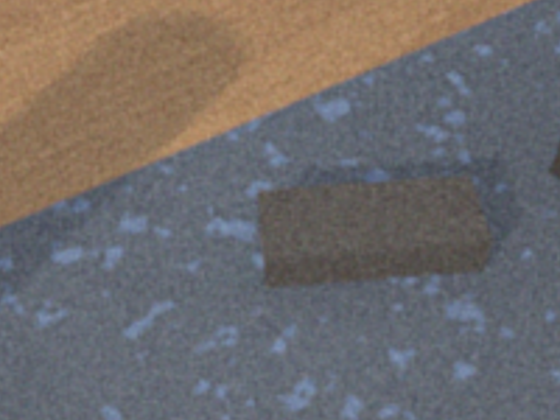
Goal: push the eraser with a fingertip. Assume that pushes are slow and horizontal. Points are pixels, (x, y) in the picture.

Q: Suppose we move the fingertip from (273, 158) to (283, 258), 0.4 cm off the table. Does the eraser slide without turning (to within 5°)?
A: No.
